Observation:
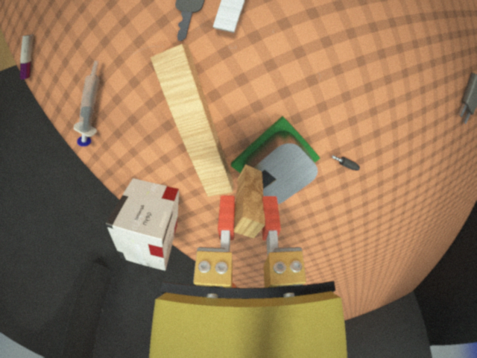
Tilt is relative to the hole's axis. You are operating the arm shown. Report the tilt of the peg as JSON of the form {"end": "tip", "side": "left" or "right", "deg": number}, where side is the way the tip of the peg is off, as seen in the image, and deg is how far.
{"end": "tip", "side": "right", "deg": 2}

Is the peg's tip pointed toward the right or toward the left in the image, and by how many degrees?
Toward the right, 2°

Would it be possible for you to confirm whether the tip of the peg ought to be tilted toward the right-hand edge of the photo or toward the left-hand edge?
It ought to be tilted toward the left-hand edge.

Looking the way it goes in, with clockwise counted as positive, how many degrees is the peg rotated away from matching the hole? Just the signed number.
-18

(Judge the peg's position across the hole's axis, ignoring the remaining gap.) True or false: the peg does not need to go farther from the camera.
False

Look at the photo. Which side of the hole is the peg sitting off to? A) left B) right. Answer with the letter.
A

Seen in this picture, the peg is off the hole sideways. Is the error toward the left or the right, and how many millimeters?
Toward the left, 10.8 mm

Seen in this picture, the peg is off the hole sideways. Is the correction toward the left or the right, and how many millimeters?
Toward the right, 10.8 mm

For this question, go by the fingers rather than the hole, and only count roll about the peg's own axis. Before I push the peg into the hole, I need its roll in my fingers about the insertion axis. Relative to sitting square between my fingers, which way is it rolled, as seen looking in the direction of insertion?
Clockwise

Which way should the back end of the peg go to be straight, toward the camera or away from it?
Away from the camera, by 3°.
